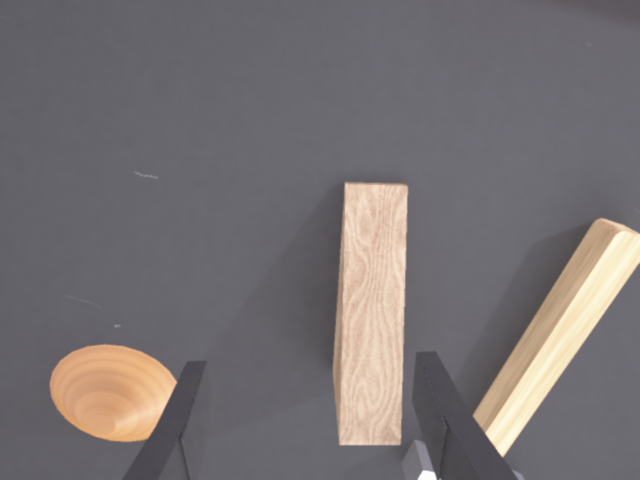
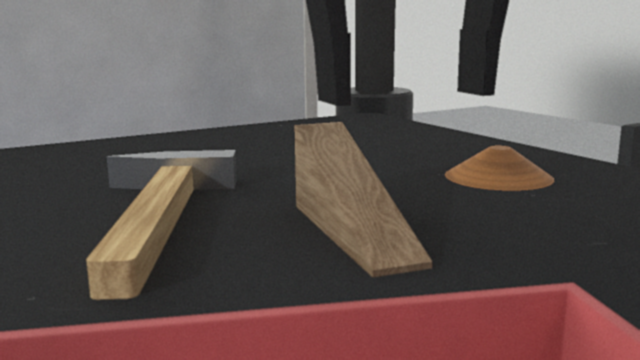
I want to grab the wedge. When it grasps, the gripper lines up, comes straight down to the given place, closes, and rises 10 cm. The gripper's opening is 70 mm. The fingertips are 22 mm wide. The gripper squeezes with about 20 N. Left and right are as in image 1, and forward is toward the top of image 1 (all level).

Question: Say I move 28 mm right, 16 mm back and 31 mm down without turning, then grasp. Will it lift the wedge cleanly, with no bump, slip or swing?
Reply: Yes

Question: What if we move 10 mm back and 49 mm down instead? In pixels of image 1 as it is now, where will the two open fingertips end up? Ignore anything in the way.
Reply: [234, 325] and [386, 319]

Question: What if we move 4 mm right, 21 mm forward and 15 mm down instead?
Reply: [225, 308] and [420, 301]

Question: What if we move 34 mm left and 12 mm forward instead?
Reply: [102, 359] and [315, 350]

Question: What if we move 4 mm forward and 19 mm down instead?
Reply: [220, 342] and [402, 335]

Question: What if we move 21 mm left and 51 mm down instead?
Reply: [187, 305] and [342, 299]

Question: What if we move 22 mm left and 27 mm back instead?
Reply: [158, 443] and [348, 434]
